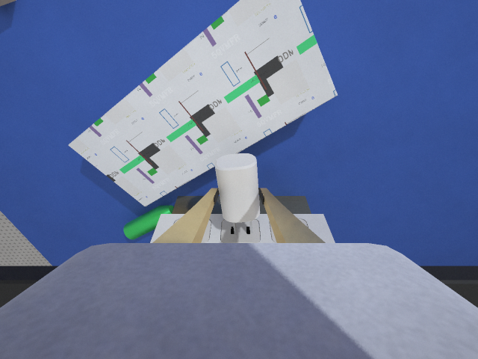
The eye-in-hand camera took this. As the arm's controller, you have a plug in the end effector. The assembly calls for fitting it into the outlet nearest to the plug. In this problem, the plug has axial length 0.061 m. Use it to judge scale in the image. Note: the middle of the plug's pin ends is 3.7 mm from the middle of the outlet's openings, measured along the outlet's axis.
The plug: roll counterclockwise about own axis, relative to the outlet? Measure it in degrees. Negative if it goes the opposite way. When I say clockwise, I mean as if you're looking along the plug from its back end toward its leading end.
0
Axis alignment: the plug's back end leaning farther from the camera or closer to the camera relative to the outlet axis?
farther
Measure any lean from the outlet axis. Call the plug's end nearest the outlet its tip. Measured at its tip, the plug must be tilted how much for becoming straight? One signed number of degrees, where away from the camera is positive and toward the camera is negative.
+10°
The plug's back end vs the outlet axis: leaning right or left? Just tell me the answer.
left
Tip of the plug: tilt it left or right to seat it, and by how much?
Left by 6°
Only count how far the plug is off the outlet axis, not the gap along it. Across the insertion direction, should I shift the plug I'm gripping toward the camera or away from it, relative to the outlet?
I should shift it away from the camera.
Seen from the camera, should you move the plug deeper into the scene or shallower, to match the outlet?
Deeper
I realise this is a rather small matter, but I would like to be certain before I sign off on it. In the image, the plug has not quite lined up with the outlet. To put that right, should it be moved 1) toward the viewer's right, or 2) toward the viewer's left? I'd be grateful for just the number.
2
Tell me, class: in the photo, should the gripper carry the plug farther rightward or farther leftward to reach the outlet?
It should carry it farther leftward.
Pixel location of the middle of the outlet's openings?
x=240, y=230
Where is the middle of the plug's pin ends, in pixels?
x=243, y=231
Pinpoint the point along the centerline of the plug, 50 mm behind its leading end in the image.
x=237, y=174
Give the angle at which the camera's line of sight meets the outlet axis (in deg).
41 degrees
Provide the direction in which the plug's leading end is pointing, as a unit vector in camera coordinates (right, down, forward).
[0.10, 0.89, 0.46]
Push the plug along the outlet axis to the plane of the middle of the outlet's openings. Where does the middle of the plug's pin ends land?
x=243, y=234
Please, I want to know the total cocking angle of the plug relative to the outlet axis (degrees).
11 degrees
